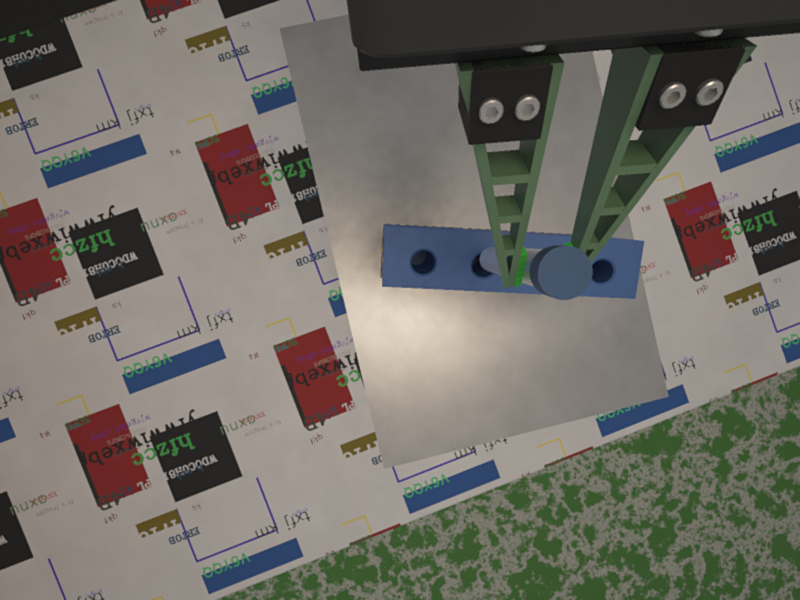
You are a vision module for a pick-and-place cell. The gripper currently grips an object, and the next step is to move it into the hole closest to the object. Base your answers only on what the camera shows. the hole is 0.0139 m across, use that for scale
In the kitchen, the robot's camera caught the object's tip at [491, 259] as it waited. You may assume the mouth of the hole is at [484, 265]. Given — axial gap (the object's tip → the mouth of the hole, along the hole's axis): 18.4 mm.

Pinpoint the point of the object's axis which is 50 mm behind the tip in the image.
[514, 263]
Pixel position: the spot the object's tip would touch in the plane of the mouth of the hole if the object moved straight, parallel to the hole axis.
[483, 255]
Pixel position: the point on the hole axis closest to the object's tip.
[491, 269]
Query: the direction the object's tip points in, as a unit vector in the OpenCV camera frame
[0.01, -0.13, 0.99]
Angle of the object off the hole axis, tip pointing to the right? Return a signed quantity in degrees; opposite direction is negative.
3
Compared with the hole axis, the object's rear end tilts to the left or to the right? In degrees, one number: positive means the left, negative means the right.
3
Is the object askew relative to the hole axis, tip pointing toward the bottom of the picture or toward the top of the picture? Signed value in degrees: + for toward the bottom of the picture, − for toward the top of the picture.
4
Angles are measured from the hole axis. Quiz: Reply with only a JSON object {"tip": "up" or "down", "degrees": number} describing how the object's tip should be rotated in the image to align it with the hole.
{"tip": "up", "degrees": 4}
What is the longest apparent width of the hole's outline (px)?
25 px
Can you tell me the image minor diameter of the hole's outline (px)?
23 px
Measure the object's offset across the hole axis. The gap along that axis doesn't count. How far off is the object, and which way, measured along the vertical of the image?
5.6 mm toward the top
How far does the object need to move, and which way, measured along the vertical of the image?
5.6 mm toward the bottom
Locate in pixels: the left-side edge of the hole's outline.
[472, 265]
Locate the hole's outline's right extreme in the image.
[496, 265]
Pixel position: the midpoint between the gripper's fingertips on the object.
[538, 280]
